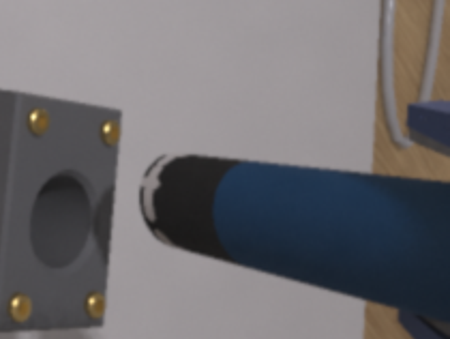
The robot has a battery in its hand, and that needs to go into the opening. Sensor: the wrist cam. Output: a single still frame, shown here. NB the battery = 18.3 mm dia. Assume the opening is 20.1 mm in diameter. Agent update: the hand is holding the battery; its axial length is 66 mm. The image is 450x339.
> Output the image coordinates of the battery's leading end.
[177, 199]
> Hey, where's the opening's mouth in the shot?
[66, 222]
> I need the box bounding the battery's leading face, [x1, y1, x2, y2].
[137, 152, 215, 248]
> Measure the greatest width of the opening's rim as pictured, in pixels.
95 px
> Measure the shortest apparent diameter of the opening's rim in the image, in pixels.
61 px
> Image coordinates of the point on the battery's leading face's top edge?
[182, 154]
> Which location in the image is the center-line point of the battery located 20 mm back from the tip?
[274, 218]
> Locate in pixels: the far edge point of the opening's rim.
[95, 229]
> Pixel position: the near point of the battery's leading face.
[138, 189]
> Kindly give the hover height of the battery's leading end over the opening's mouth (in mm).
18 mm
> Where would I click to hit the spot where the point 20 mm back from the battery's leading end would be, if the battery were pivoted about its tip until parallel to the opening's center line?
[295, 227]
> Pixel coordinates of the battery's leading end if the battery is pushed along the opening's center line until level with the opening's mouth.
[92, 180]
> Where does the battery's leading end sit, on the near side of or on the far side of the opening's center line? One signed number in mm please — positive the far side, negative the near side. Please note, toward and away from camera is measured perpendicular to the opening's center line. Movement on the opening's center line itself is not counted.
6
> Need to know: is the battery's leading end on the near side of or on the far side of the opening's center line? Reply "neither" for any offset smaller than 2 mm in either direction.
Far side
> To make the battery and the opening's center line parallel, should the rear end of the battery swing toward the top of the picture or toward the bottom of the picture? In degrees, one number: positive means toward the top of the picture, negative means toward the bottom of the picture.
-1
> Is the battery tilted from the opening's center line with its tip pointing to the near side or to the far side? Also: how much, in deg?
Far side, 16°
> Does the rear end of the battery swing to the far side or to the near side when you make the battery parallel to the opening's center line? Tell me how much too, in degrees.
Far side, 16°
